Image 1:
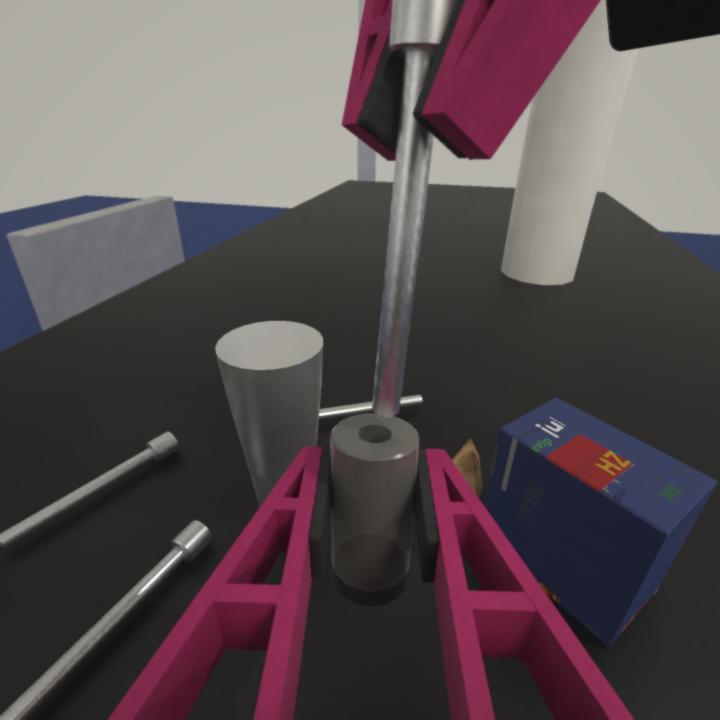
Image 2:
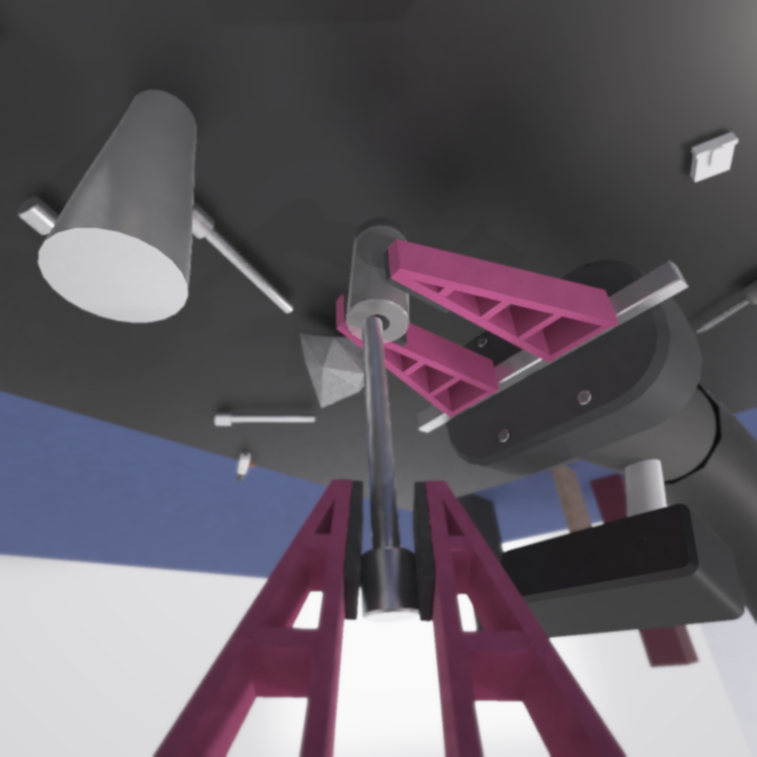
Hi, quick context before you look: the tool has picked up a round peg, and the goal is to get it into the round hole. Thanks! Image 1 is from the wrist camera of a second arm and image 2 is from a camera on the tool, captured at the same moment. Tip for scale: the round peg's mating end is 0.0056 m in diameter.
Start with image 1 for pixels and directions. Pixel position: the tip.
[385, 412]

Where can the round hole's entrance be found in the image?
[374, 433]

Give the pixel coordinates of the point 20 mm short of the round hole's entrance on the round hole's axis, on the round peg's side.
[378, 339]

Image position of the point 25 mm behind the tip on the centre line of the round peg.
[398, 296]

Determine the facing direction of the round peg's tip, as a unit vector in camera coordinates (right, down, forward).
[-0.07, 0.90, 0.43]

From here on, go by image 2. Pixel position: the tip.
[371, 321]

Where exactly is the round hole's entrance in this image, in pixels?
[377, 323]

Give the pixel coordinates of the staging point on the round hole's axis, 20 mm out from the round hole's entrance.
[375, 380]

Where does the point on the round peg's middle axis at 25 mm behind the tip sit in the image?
[376, 397]

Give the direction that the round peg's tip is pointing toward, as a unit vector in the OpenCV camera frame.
[-0.06, -0.80, 0.60]

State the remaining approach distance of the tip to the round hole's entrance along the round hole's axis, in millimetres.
3.0 mm

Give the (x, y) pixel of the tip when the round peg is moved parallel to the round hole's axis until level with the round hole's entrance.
[371, 313]

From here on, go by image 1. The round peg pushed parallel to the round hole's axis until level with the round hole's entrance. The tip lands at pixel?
[384, 424]

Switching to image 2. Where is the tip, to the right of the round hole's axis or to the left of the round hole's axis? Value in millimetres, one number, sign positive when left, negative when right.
+1.7

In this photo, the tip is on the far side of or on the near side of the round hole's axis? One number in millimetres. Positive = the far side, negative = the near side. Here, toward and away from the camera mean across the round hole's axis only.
-3.8

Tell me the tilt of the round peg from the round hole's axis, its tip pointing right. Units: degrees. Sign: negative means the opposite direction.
-5

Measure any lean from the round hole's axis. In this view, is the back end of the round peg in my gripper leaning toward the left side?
No

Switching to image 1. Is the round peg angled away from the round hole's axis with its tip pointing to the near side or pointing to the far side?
far side

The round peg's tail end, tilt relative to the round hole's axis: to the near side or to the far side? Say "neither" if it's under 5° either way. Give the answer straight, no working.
neither
